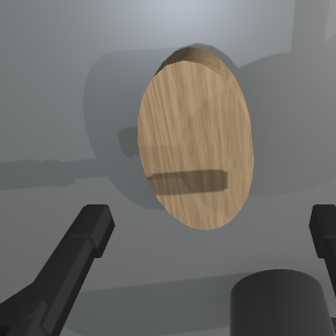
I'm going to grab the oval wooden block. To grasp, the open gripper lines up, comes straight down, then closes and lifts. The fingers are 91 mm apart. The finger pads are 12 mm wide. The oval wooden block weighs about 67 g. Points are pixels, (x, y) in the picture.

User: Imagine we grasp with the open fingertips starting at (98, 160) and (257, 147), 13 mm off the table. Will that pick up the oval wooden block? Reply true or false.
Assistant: true
